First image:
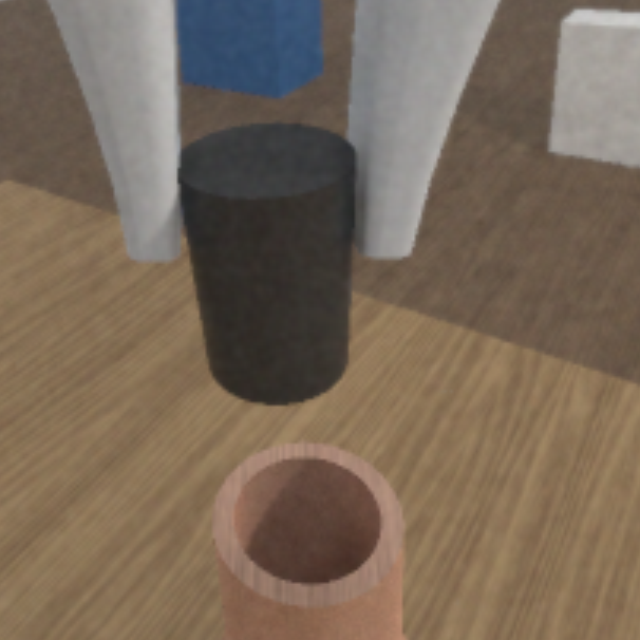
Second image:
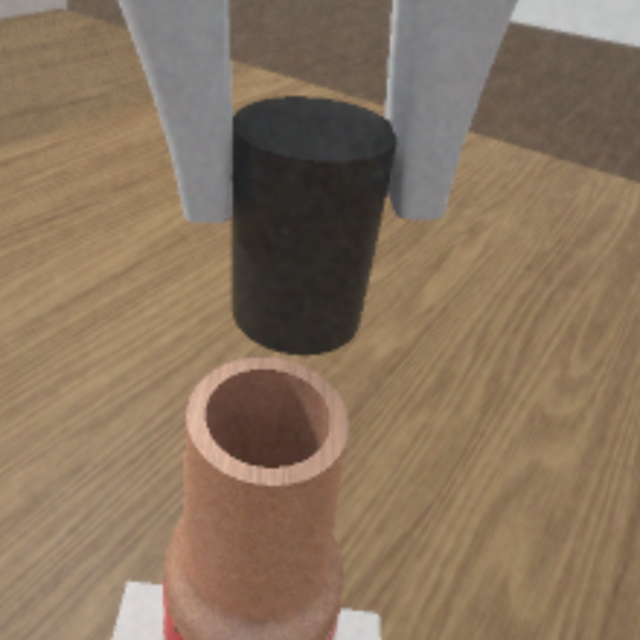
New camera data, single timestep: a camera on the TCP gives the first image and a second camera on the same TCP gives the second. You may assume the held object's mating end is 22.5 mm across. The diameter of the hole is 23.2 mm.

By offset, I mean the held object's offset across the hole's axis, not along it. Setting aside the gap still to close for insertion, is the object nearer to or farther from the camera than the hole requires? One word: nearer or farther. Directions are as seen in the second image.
nearer
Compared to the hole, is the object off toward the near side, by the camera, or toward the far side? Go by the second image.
Toward the near side, 4.8 mm.
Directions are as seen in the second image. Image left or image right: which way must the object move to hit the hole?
Image left
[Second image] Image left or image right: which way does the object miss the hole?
Image right
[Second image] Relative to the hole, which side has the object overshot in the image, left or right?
Right
